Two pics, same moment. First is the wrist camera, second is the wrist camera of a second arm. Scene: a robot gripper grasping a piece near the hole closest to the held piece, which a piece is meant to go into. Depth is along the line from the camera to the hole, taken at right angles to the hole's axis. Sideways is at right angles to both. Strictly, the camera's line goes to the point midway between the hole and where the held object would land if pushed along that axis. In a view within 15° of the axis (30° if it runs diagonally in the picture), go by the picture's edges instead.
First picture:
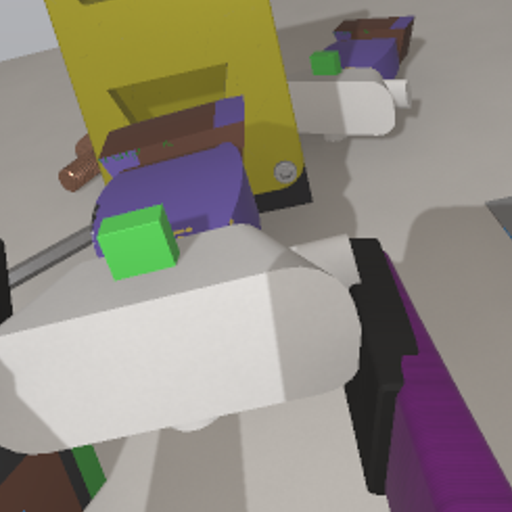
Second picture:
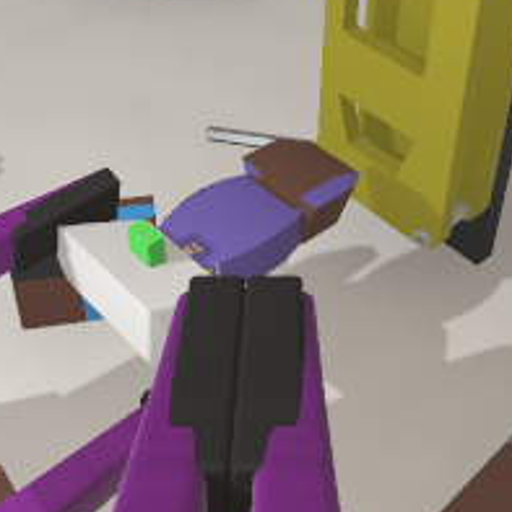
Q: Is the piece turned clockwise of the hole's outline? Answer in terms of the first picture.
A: No.
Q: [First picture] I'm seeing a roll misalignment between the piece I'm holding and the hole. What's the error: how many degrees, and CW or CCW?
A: 3.3° CCW
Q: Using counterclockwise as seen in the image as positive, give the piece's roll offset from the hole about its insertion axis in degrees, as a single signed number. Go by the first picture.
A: 3.3
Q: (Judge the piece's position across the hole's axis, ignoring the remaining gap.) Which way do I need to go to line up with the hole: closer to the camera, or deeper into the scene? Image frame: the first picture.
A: Deeper into the scene.
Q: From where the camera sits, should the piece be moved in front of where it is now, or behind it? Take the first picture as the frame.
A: behind
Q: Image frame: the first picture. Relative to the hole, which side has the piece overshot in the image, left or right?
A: Right
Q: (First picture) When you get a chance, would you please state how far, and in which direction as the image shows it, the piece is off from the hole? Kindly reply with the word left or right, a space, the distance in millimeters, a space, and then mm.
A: right 4 mm
